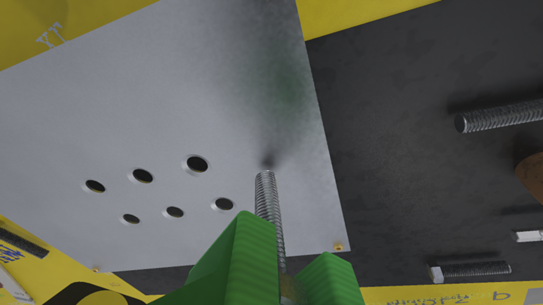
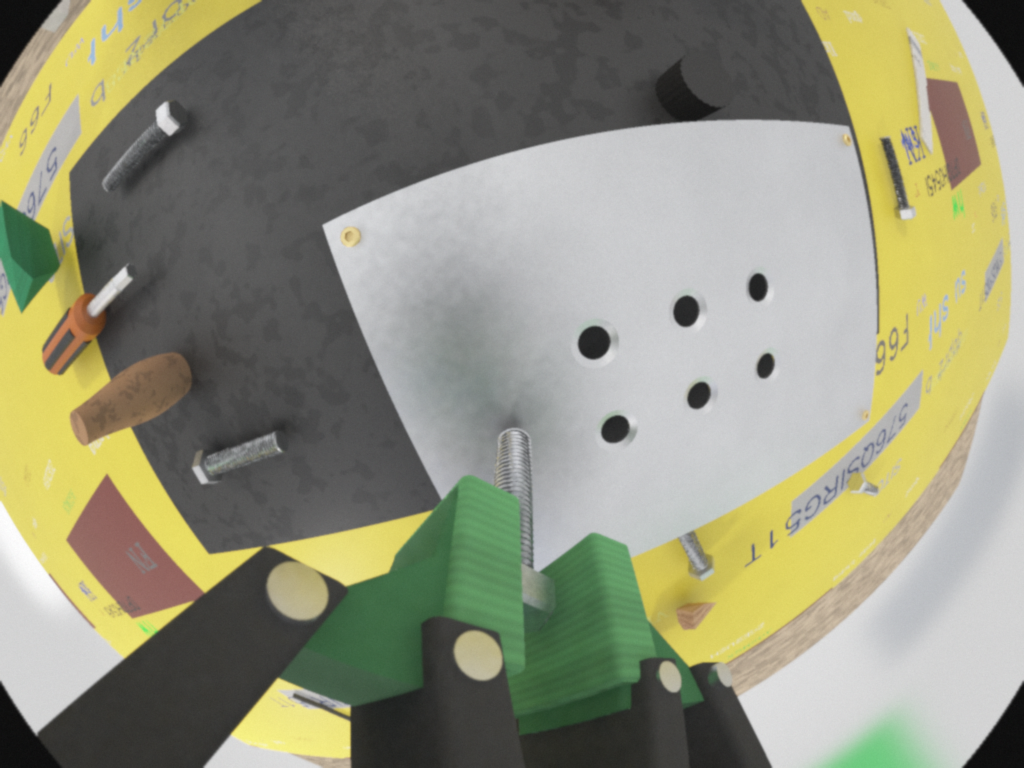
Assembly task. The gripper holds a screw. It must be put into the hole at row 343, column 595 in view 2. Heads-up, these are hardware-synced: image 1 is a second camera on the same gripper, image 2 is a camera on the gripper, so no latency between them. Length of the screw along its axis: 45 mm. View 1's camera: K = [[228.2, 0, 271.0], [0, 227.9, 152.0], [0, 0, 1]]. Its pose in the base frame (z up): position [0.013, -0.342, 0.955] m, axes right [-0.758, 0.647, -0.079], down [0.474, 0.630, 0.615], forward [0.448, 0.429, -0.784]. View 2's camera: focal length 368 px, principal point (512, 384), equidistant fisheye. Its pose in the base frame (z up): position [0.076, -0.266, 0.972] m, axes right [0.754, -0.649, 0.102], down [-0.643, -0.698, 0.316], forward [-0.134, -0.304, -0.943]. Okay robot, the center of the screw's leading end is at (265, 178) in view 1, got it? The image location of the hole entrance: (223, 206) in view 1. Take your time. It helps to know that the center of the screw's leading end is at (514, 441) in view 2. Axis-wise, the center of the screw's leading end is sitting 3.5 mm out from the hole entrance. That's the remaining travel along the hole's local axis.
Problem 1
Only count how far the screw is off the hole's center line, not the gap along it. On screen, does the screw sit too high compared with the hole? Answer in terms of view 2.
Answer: No
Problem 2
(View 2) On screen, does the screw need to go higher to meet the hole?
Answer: Yes
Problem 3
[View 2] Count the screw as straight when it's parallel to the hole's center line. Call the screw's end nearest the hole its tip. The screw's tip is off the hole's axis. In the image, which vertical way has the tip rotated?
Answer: Up
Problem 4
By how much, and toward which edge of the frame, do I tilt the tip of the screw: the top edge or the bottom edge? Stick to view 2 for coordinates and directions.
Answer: 7° toward the bottom edge
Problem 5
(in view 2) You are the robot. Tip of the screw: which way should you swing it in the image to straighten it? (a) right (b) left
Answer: b
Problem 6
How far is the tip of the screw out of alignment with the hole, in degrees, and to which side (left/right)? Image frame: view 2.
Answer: 8 degrees, right
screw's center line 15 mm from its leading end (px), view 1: (267, 207)
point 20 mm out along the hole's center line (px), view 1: (210, 248)
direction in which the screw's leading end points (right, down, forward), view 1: [-0.05, -0.51, 0.86]
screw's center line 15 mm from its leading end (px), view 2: (512, 483)
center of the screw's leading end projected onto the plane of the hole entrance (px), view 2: (513, 434)
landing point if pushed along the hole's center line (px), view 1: (266, 171)
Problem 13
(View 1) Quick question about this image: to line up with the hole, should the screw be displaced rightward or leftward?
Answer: It should be displaced leftward.
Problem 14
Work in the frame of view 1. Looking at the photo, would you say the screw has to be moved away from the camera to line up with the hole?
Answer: Yes
